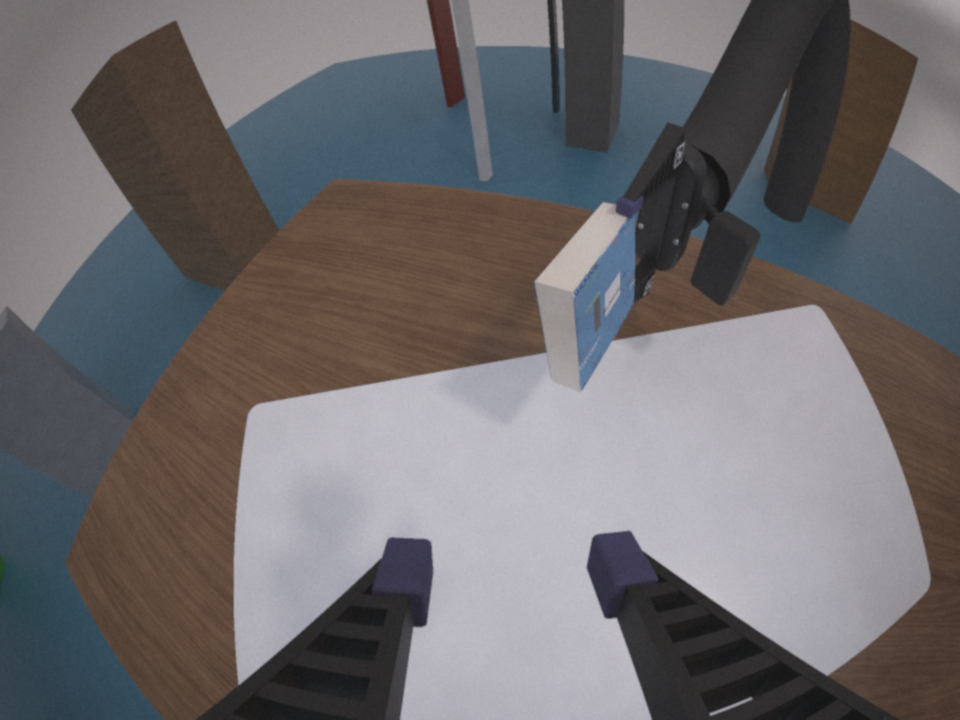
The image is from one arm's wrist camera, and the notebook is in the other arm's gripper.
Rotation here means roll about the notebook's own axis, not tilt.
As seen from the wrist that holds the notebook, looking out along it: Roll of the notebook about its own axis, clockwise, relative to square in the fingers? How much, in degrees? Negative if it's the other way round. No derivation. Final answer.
9
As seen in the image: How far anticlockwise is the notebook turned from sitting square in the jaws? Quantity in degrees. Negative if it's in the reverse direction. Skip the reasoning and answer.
9
